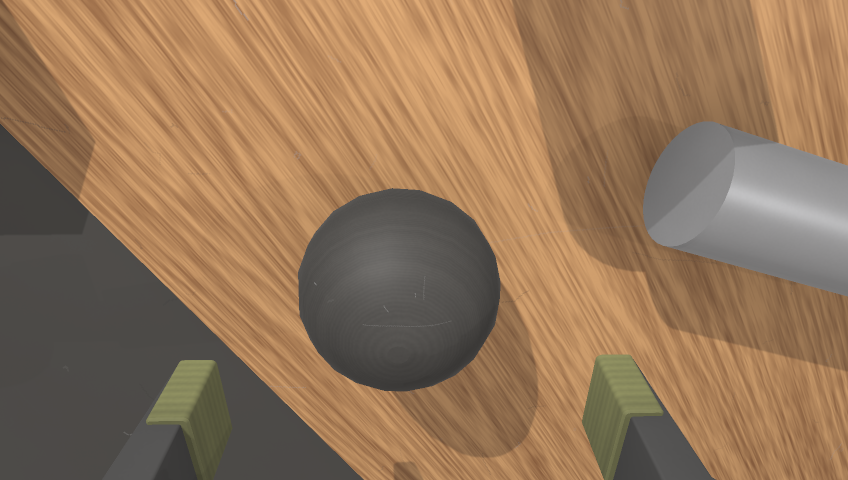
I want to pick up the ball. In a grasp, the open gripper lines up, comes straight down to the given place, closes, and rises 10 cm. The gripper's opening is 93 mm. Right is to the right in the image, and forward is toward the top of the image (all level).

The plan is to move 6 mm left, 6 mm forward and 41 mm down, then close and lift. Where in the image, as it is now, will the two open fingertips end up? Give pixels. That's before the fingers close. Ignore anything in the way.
(243, 285) and (533, 283)

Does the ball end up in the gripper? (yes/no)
yes
